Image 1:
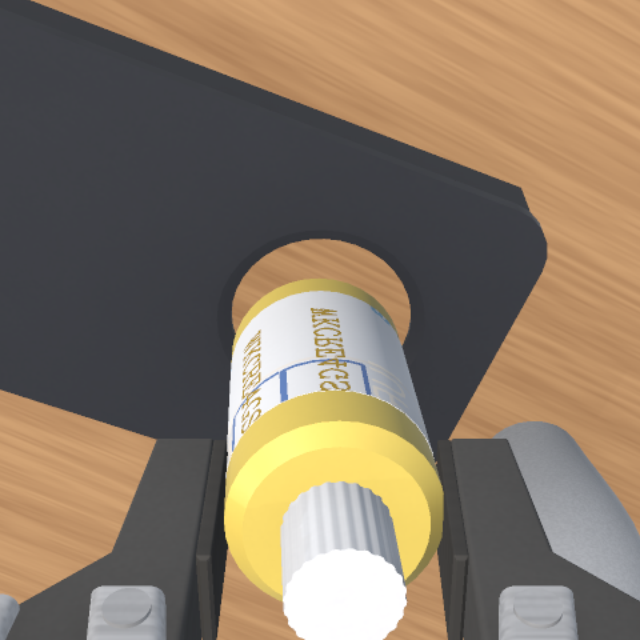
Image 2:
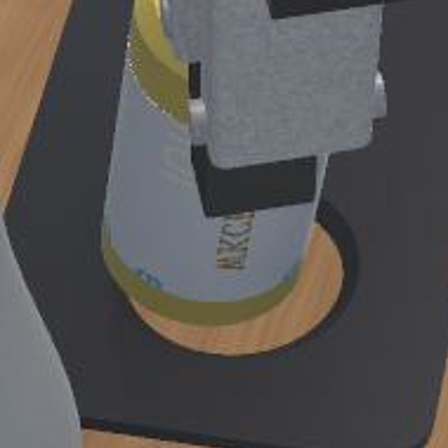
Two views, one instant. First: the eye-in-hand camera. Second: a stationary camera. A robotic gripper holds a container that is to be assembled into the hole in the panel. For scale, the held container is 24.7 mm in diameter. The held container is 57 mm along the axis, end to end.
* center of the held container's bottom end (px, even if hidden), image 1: (315, 350)
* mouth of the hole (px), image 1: (321, 323)
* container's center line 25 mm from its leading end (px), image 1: (325, 436)
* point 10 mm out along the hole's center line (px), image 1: (320, 360)
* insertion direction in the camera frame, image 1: [0.00, -0.45, 0.89]
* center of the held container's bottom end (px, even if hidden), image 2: (201, 254)
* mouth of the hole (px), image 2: (233, 263)
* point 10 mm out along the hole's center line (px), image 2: (232, 208)
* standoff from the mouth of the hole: 1.6 mm
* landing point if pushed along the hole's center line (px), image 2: (201, 263)
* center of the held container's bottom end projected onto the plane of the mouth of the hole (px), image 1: (316, 345)

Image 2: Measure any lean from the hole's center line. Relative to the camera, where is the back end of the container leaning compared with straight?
Toward the camera

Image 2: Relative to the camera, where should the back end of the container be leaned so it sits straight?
Away from the camera

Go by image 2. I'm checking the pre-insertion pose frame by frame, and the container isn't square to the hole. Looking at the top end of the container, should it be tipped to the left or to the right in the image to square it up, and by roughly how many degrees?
To the left, about 8°

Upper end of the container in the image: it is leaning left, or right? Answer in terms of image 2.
right

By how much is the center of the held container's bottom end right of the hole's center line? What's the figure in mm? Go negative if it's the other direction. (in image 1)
-0.7

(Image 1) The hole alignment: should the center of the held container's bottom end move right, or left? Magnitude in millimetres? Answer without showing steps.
0.7 mm right
